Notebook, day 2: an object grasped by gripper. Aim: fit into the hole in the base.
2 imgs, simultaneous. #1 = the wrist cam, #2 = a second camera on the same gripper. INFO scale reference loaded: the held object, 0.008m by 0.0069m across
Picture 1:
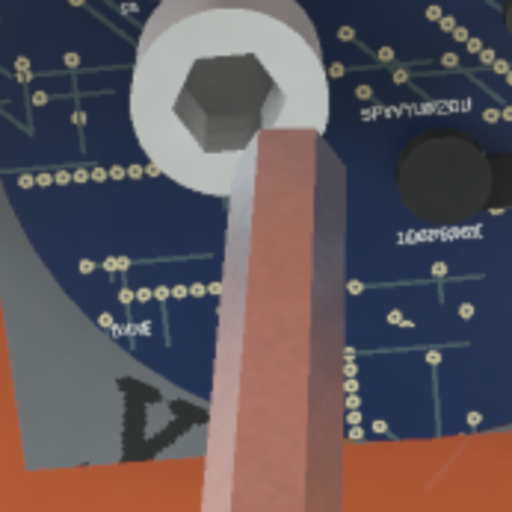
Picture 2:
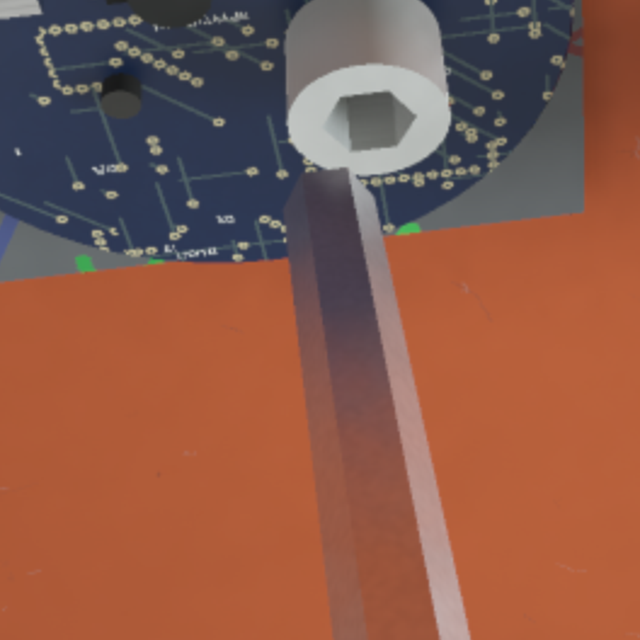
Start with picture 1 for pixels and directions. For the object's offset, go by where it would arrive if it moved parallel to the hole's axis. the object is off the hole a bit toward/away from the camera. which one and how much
away, 1.5 mm
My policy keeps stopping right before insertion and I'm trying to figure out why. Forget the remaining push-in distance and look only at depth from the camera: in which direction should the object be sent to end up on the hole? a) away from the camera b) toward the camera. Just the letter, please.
b
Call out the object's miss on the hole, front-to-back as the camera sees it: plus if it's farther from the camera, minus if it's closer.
+1.5 mm
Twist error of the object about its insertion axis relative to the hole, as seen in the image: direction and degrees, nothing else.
clockwise 3°
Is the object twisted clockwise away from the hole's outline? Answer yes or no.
Yes
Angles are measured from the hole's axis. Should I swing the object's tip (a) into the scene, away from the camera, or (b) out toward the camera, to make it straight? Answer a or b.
a
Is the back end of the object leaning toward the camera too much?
No
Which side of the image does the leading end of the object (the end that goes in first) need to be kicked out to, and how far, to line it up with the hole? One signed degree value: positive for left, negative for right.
5°
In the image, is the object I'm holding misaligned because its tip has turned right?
Yes
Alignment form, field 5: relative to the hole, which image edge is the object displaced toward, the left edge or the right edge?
Right edge
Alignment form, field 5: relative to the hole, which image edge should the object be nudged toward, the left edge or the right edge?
Left edge
